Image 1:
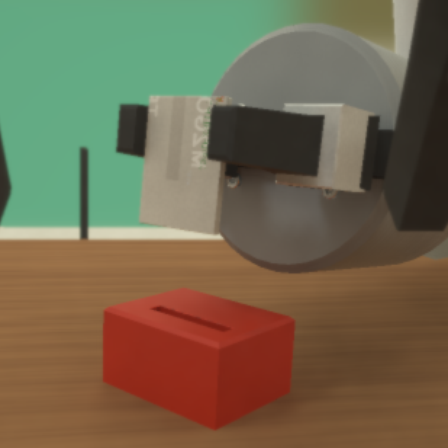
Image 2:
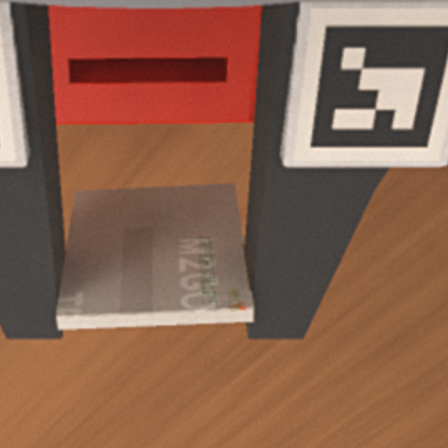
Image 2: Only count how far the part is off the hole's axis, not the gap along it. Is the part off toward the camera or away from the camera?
away from the camera
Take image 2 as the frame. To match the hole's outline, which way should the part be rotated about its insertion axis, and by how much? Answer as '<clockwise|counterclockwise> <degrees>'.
clockwise 3
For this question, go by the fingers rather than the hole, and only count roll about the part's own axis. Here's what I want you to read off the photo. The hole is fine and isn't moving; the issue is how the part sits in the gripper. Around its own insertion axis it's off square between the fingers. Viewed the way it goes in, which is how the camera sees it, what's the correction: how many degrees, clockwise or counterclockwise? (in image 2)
3 degrees clockwise
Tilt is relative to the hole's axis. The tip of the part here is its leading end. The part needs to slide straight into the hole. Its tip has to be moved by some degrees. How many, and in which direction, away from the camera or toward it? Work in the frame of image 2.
6 degrees, toward the camera.
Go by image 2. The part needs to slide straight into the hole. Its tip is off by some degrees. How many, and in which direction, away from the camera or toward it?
6 degrees, away from the camera.
